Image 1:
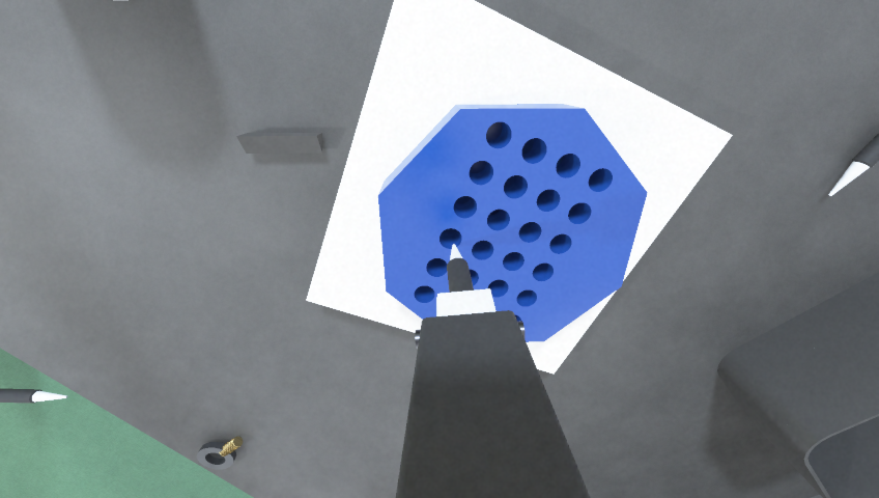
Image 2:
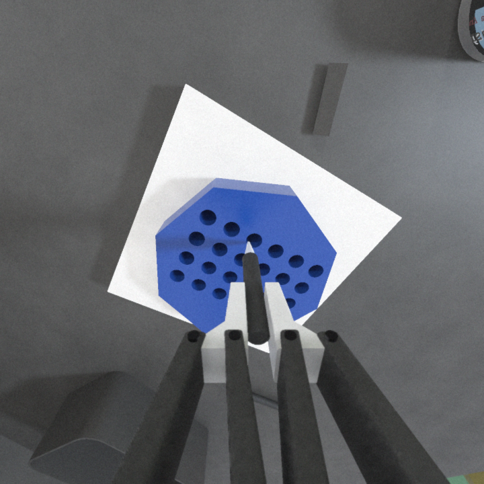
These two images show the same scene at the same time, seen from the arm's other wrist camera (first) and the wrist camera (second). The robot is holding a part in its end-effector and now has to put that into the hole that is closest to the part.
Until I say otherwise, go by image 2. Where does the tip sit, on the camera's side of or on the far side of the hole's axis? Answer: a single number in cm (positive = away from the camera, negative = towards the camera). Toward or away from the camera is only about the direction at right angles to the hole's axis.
0.1
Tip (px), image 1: (453, 245)
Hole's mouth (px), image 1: (450, 238)
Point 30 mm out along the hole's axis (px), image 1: (454, 266)
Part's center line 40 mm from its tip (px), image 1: (460, 285)
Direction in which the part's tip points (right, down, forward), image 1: [-0.04, -0.45, 0.89]
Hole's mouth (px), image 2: (254, 240)
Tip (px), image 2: (248, 242)
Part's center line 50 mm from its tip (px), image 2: (252, 283)
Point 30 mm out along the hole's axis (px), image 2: (257, 262)
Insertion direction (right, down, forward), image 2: [0.00, -0.48, 0.88]
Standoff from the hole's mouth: 0.0 cm
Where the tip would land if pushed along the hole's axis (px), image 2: (248, 242)
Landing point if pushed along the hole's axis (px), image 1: (453, 245)
